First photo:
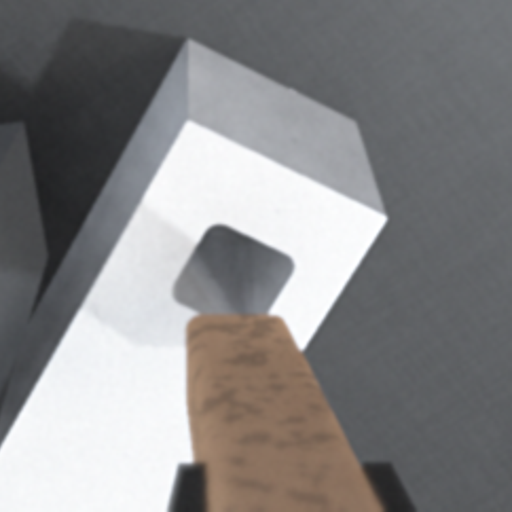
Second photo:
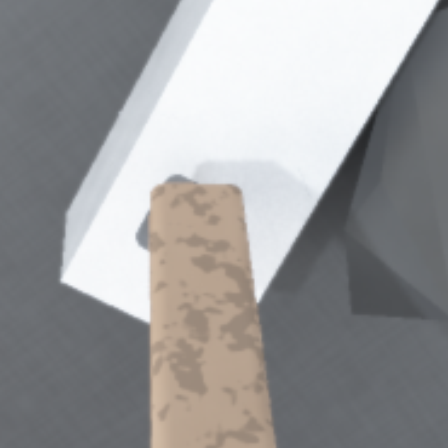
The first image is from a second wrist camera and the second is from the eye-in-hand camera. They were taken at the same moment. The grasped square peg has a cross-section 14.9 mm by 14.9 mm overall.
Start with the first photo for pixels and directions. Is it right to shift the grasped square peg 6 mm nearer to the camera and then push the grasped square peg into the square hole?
No. Swing the grasped square peg's tail end 3° to the left and 19° further from the camera, pivoting on its tip. Roll it 28° clockwise, as seen from its tail end. Then make that move, and push it straight in.
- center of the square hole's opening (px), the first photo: (233, 279)
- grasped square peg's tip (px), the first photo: (237, 366)
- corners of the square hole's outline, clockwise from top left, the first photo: (212, 217), (301, 260), (253, 338), (165, 297)
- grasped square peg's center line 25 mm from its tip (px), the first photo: (252, 418)
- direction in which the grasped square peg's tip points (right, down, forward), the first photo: [-0.02, 0.02, 1.00]
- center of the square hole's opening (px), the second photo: (188, 225)
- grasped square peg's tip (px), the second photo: (195, 219)
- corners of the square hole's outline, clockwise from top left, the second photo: (170, 169), (247, 207), (205, 279), (130, 242)
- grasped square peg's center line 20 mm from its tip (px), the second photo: (200, 305)
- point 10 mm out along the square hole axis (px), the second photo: (193, 245)
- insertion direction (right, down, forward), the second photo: [-0.02, -0.25, 0.97]
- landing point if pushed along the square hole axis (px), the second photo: (188, 192)
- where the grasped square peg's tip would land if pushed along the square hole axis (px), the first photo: (233, 314)

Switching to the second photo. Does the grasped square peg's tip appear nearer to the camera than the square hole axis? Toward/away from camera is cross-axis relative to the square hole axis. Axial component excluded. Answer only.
yes
